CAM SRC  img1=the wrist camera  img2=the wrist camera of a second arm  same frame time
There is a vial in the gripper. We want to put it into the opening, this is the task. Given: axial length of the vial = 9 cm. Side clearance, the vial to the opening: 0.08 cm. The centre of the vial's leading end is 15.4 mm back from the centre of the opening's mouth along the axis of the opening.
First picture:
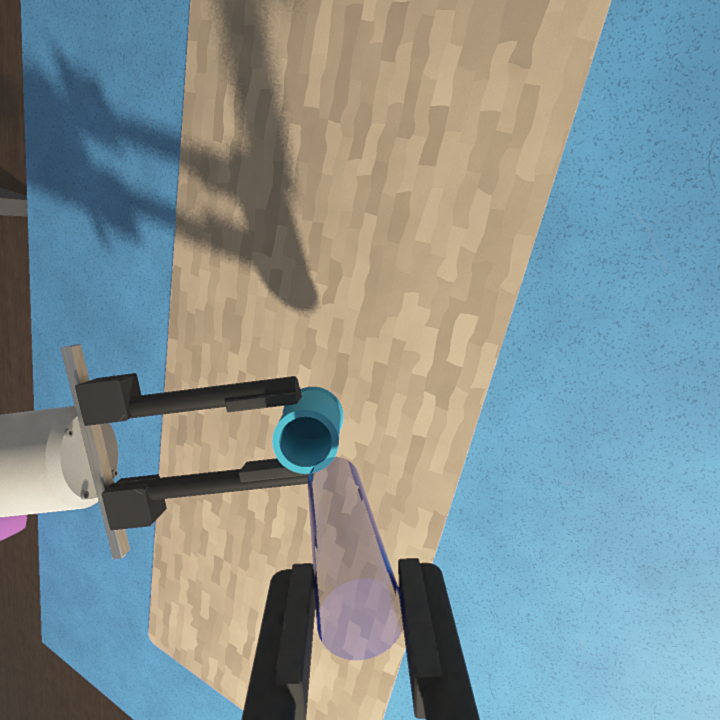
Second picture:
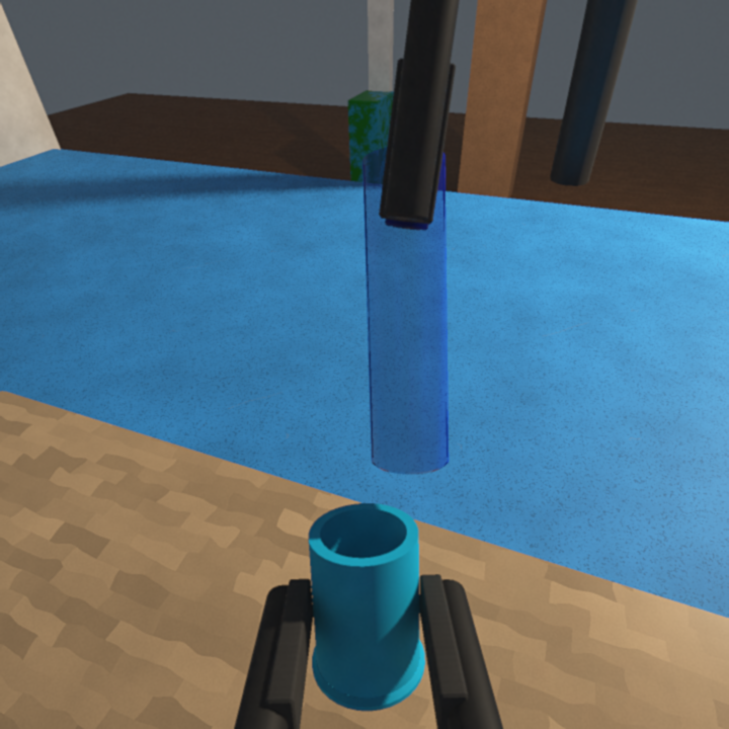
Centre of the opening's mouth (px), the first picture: x=305, y=442
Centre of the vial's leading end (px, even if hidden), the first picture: x=333, y=481
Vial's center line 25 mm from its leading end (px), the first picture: x=338, y=506
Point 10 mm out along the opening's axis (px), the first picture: x=303, y=449
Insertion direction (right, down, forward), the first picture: [-0.02, -0.16, 0.99]
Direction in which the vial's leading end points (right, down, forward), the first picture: [-0.14, -0.15, 0.98]
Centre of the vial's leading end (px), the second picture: x=409, y=462
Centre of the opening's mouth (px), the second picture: x=363, y=531
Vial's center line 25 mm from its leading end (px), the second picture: x=408, y=382
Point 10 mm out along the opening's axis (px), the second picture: x=362, y=499
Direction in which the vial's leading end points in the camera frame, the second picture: [0.03, 0.99, 0.10]
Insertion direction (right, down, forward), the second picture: [0.03, 0.97, 0.22]
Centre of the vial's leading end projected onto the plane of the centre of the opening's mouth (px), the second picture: x=410, y=508
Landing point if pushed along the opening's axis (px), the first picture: x=334, y=467
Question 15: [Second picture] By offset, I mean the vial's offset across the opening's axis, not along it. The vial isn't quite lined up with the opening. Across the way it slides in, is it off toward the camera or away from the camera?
away
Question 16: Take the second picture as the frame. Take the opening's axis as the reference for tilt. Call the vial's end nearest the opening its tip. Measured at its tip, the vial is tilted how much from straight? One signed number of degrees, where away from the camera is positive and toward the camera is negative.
-7°
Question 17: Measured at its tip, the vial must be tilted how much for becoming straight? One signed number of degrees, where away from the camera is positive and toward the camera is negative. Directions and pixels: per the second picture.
+7°
